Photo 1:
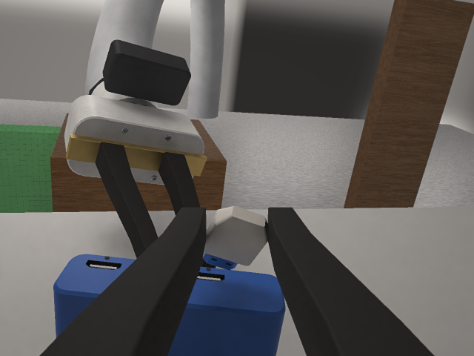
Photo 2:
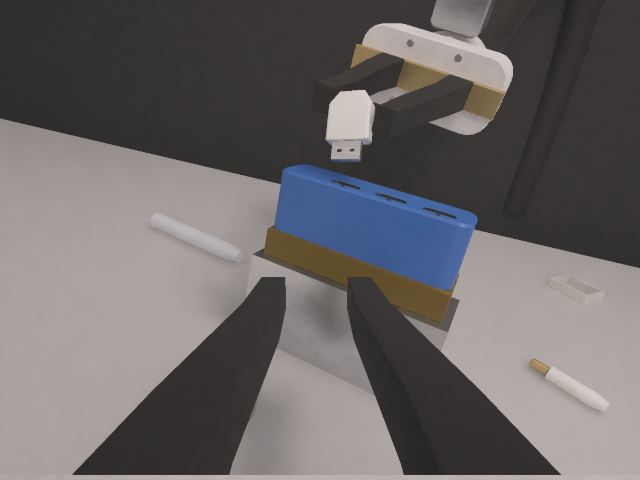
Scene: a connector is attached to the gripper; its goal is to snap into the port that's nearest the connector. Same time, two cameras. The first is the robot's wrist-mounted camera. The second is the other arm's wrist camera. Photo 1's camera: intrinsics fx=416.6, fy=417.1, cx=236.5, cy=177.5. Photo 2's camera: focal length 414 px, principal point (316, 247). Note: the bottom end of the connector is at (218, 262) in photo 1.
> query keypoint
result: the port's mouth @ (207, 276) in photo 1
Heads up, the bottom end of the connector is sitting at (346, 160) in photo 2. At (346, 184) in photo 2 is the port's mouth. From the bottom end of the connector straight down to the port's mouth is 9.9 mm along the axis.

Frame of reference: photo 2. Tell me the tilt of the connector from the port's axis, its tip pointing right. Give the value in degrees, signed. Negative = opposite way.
6
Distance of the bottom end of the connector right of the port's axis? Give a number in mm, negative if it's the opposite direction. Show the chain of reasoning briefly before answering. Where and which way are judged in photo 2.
Tip at (346, 160), port at (346, 184)
Gap along the axis ≈ 9.9 mm
Pushed straight in, it lands at (341, 181)
Its miss has a component of 5.3 px left
Scale that way ≈ 2.12 px/mm
Offset = 5.3 / 2.12 = 2.5 mm
So: -2.5
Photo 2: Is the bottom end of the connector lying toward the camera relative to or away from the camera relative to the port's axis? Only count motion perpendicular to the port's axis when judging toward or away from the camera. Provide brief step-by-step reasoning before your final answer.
Photo 2: tip at (346, 160), port at (346, 184)
Photo 1: tip at (218, 262), port at (207, 276)
Let g be the gap along the axis, d the offset away from photo 2's camera, and s the offset to the right in photo 2
s ≈ -2.5 mm
In photo 2 it looks 10.7 mm out along the axis: 0.98 g + 0.22 d = 10.7
In photo 1 it looks 6.1 mm out along the axis: 0.81 g - 0.55 d - 0.19 s = 6.1
Solving: g = 9.9 mm, d = 4.4 mm
So: Away
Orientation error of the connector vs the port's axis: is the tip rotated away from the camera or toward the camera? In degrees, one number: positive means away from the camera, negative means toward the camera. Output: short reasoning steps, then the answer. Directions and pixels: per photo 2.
If it were straight, the connector would be seen about 80° from end-on
It's seen about 107° from end-on
Its upper end leans 107 - 80 = 27° away from the camera, so its tip points toward the camera
So: -27
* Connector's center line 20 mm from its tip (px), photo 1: (236, 236)
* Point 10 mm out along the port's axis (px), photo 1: (209, 256)
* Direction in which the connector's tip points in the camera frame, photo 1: [-0.36, 0.64, 0.68]
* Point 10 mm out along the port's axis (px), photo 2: (351, 163)
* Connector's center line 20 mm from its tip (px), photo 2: (350, 119)
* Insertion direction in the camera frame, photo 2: [-0.19, 0.91, 0.38]
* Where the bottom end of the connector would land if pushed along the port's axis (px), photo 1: (216, 282)
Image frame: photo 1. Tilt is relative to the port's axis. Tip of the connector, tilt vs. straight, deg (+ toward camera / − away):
-24°
